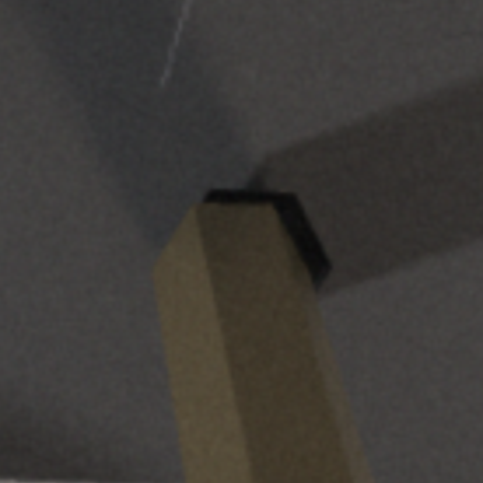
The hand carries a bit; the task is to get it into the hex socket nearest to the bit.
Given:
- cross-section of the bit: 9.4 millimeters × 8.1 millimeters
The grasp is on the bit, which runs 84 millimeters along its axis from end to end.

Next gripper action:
Swing the bit's back end 3 deg to the left and 4 deg toward the top of the picture, pivoting on its tip. Move the bit 1 mm to the right. Then slide it straight in.
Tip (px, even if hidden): [229, 268]
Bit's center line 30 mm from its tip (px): [271, 447]
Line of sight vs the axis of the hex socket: 13 deg

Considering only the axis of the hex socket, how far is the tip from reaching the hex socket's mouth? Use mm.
Can't tell exactly from nearly end-on: probably 0 to 19 mm. A look from the side would help.
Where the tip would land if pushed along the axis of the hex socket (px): [228, 255]
